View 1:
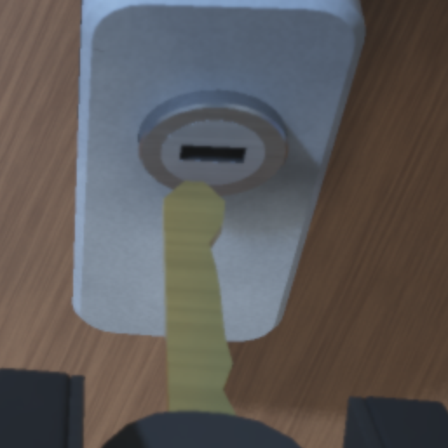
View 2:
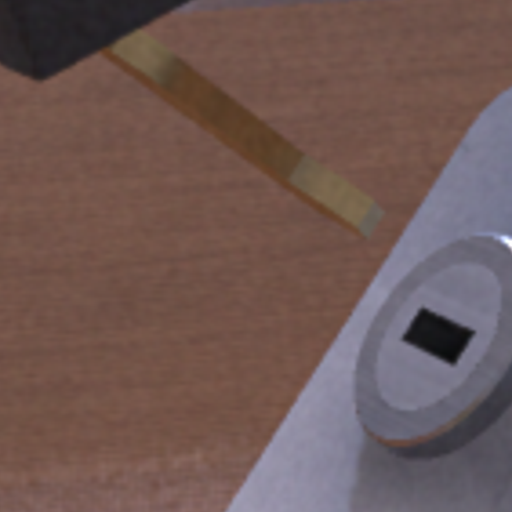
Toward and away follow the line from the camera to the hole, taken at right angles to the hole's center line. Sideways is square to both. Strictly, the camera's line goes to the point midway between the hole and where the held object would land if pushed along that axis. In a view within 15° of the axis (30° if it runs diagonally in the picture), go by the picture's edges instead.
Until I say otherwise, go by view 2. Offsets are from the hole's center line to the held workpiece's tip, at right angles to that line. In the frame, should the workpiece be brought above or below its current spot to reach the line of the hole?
Below
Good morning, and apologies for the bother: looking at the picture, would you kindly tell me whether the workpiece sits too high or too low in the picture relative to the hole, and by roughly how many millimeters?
Too high, by 4.2 mm
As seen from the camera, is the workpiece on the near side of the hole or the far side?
far
